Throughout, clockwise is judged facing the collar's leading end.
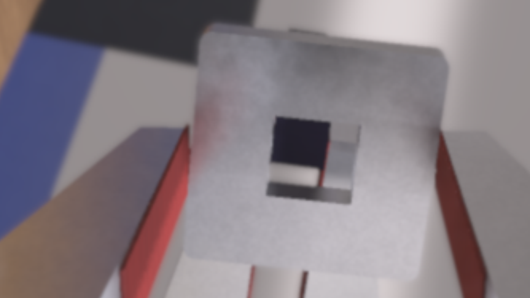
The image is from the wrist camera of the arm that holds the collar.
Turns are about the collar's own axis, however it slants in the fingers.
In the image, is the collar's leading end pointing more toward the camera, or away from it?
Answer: Away

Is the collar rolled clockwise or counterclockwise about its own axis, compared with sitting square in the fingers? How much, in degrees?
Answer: Counterclockwise, 6°
